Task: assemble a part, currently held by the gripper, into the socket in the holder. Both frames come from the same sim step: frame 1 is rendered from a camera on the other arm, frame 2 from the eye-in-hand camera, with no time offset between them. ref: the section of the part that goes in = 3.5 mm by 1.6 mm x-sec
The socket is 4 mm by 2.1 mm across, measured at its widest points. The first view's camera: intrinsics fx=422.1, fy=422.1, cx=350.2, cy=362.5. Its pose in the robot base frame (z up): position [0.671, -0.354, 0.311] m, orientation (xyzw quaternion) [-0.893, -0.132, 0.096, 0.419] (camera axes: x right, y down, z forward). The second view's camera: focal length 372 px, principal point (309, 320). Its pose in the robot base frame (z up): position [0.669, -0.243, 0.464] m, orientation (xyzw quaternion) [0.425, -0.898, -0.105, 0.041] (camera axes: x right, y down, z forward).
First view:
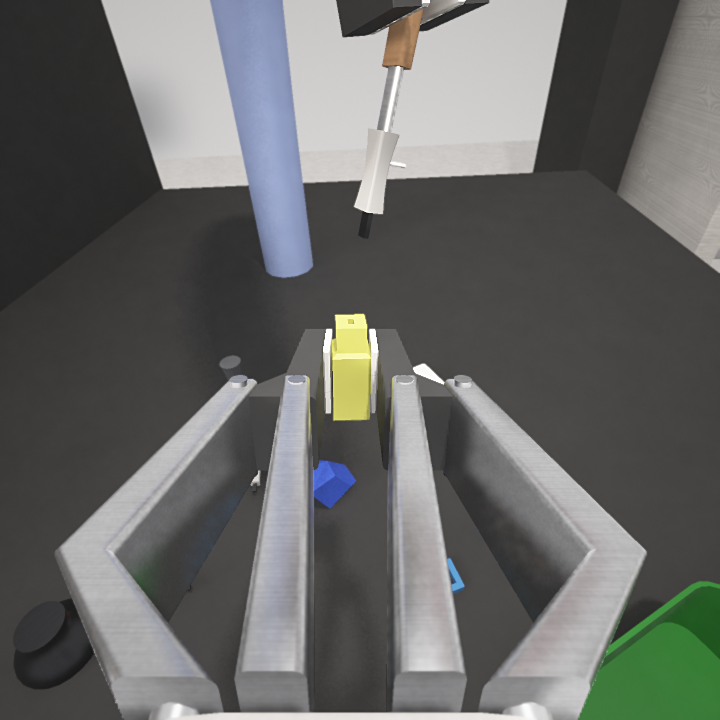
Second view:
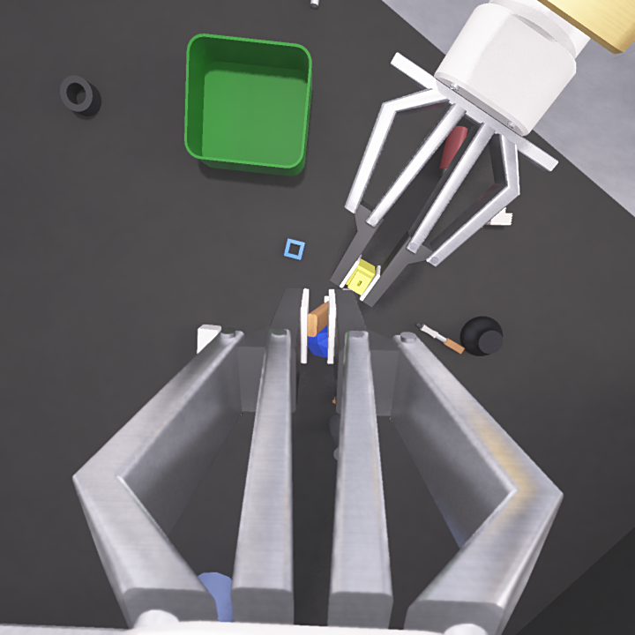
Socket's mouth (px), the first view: (350, 321)
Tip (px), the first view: (363, 237)
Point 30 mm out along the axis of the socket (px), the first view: (351, 227)
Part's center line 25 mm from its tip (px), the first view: (381, 145)
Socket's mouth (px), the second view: (359, 283)
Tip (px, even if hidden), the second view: (350, 293)
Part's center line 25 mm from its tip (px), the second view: (339, 302)
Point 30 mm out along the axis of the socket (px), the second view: (356, 297)
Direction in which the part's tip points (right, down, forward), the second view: [0.32, -0.24, 0.92]
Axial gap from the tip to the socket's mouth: 27.0 mm
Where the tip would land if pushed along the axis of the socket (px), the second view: (353, 281)
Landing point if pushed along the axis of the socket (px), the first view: (361, 320)
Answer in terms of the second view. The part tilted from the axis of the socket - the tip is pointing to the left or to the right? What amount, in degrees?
9 degrees right
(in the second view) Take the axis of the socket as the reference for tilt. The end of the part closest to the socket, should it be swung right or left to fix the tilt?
It should be swung left.
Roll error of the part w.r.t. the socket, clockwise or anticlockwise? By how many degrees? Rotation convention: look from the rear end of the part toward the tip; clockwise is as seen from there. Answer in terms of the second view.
Hard to tell from this view: somewhere between 14 degrees anticlockwise and 50 degrees anticlockwise. I'd look again from closer, or from another side.
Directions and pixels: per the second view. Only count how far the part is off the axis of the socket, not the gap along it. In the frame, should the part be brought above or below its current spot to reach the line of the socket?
Below
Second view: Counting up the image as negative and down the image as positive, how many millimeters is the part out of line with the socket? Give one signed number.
-0.9 mm
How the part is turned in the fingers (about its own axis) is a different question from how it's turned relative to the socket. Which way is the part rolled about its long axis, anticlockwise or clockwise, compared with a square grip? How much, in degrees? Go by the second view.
Hard to tell from this view: somewhere between 25 degrees clockwise and 11 degrees anticlockwise. A closer look or another angle would help.
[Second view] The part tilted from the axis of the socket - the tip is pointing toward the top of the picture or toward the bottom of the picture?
Down
